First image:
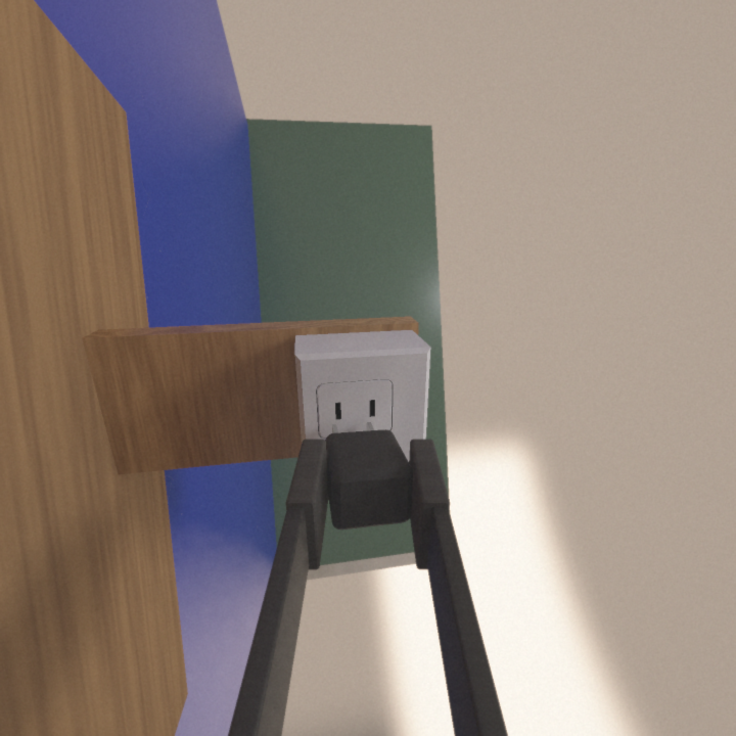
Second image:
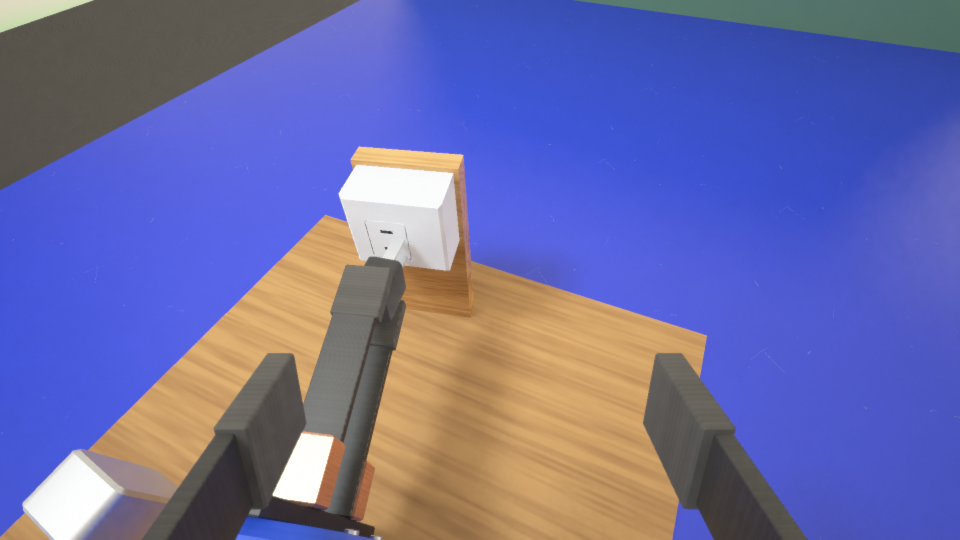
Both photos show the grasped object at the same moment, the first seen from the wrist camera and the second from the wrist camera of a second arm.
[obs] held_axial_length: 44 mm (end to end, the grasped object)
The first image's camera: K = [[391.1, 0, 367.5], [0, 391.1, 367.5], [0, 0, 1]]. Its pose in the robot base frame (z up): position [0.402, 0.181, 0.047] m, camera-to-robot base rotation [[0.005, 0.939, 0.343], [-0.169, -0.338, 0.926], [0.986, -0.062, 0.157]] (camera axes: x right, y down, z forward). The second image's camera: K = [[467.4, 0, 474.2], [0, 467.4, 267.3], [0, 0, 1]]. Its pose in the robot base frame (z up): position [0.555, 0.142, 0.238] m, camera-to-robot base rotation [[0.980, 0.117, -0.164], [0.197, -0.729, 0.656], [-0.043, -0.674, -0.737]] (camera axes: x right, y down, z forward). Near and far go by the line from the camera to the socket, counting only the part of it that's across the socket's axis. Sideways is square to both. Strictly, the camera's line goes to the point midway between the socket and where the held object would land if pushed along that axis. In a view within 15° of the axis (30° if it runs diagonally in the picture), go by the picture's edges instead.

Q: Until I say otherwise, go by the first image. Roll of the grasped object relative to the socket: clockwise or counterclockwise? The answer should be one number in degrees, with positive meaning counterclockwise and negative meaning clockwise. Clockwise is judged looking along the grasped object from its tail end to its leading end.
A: -1.6
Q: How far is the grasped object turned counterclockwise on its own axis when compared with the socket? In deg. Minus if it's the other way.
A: -1.6
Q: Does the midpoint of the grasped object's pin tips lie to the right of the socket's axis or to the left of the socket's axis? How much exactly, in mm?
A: Left, 3.6 mm
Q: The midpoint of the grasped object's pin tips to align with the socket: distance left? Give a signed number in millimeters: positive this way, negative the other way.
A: -3.6
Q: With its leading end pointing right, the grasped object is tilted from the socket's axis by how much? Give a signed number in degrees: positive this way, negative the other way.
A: -1.3
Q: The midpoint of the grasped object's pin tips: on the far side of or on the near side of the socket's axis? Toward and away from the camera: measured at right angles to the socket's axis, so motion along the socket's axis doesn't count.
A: Far side
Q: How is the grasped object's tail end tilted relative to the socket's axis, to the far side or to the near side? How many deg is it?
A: Near side, 2.9 degrees
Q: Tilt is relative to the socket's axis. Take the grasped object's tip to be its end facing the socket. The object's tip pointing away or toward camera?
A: away
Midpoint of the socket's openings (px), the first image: (355, 409)
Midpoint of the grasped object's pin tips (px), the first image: (351, 430)
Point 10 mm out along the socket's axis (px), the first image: (359, 422)
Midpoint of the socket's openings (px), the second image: (388, 240)
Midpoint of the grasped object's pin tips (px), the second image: (401, 247)
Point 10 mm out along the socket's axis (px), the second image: (382, 253)
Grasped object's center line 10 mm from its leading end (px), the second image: (394, 260)
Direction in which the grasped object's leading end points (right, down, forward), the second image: [0.25, -0.71, 0.65]
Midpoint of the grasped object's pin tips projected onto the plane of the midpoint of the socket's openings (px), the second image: (402, 244)
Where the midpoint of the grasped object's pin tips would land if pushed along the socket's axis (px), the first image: (350, 427)
